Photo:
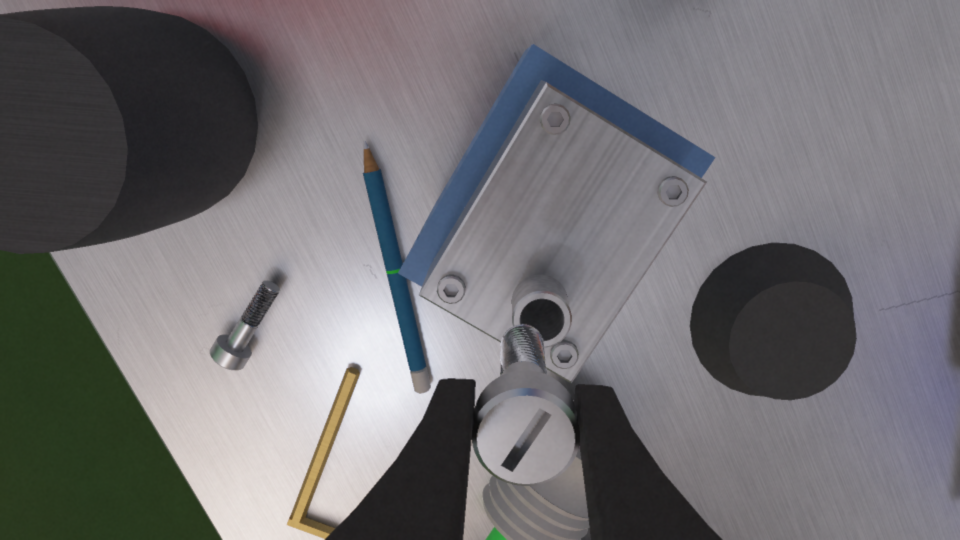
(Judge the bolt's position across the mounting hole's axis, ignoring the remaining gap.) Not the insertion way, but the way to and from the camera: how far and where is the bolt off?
1.9 mm too close to the camera
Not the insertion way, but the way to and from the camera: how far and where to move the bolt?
1.9 mm farther from the camera
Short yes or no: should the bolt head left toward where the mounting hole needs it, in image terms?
No
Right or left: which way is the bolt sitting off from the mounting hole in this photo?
left
